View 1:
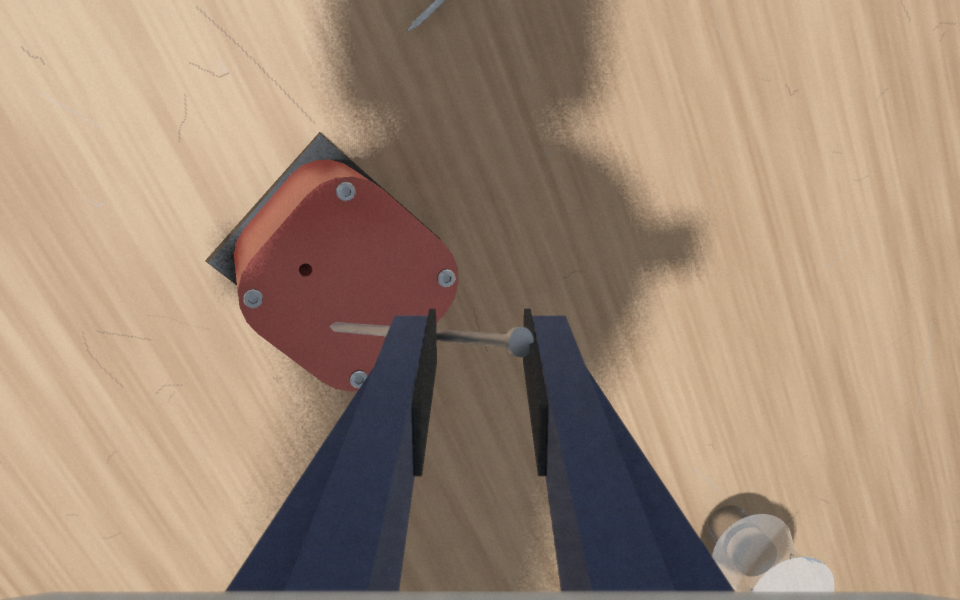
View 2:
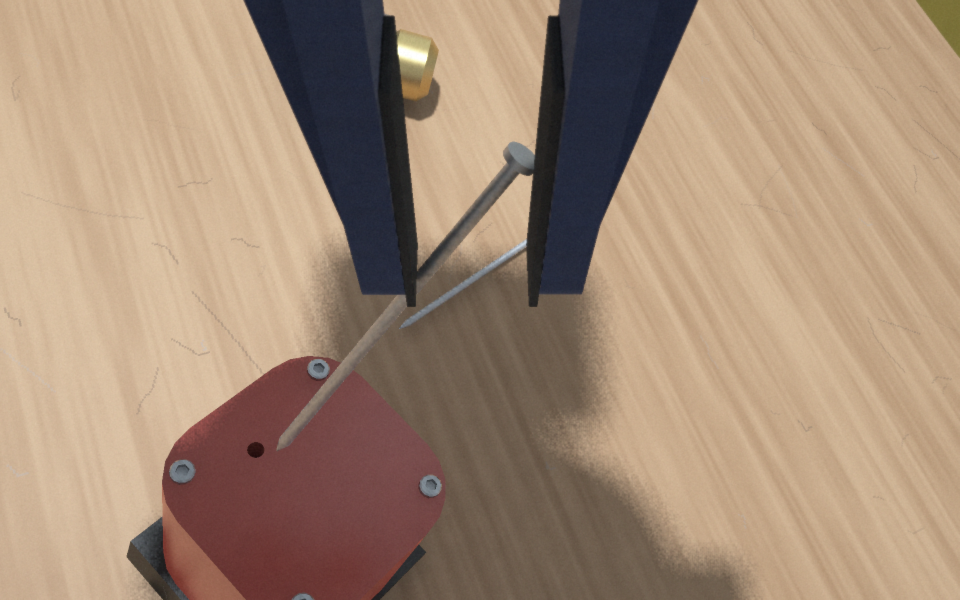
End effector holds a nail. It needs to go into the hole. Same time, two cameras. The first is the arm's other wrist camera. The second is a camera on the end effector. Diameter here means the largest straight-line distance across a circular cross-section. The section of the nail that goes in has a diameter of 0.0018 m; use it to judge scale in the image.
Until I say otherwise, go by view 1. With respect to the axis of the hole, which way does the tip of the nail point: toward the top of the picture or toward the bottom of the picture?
Down

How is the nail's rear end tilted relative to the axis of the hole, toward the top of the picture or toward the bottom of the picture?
Up

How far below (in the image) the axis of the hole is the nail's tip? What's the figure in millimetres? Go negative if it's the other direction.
7.3

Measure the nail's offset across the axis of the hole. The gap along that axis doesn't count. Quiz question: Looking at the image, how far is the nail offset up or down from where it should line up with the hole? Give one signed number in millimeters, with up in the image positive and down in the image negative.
-7.3 mm

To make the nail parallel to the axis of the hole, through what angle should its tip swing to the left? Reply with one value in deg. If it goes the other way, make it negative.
-17

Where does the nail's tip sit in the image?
(330, 326)

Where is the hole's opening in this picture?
(305, 270)

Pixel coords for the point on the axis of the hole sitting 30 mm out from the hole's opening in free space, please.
(321, 304)

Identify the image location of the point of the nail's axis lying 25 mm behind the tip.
(390, 331)

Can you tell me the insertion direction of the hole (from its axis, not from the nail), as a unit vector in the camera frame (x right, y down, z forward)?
[-0.28, -0.24, 0.93]

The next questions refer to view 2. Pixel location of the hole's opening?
(255, 449)

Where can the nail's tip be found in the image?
(277, 450)

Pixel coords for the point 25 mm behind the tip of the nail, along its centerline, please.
(356, 355)

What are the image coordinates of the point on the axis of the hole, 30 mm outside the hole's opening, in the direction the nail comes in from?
(272, 371)

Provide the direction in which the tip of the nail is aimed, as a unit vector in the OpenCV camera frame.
[-0.55, 0.60, 0.58]

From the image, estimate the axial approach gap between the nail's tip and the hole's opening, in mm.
19.0

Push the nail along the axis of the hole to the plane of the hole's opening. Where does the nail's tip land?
(265, 492)

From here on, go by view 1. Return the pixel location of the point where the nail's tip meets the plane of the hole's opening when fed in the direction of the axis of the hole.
(319, 302)

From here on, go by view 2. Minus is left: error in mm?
3.2 mm

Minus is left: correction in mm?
-3.2 mm
